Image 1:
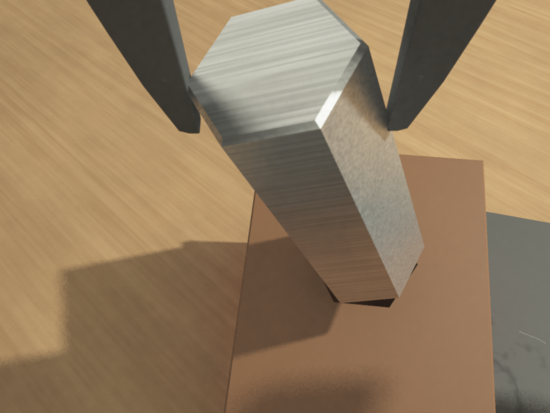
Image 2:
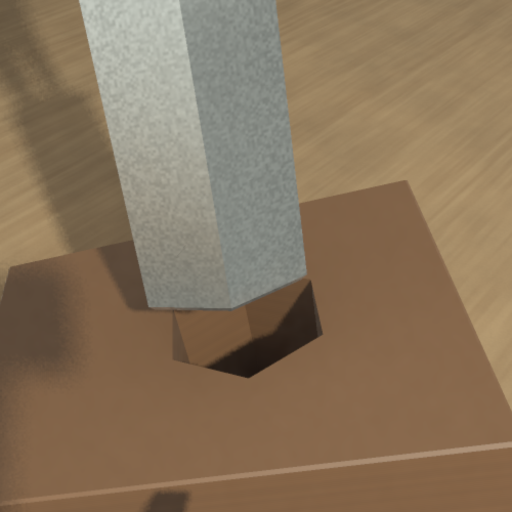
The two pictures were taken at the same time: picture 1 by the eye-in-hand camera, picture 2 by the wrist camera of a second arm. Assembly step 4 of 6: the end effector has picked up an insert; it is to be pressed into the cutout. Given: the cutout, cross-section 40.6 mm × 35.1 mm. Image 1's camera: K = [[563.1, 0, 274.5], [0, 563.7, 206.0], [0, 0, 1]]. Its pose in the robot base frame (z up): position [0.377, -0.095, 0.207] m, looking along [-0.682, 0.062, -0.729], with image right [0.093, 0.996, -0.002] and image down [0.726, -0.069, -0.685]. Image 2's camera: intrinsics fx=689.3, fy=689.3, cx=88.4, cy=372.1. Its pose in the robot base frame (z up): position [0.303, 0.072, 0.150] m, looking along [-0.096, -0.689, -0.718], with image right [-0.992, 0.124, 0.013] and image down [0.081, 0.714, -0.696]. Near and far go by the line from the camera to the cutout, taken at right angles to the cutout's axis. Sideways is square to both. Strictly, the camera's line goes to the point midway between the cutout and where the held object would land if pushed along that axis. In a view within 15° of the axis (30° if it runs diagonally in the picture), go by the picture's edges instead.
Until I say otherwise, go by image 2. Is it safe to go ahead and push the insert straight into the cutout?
Not yet. Swing the insert's rear end 3.0° left and 17.1° toward the camera, pivoting on its tip. Roll it 5.9° clockwise, as seen from its rear end. Move the insert 2.5 mm right. Then slide it straight in.
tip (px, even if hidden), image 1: (367,254)
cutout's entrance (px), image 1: (363,259)
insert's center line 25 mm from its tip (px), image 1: (352,225)
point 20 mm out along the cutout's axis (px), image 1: (369,240)
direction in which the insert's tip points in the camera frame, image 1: [0.33, 0.45, 0.83]
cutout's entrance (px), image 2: (242,319)
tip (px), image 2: (222,280)
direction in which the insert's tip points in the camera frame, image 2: [0.24, 0.87, 0.44]
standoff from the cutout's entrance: 13.0 mm
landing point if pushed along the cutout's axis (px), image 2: (231,320)
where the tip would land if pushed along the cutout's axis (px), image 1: (363,266)
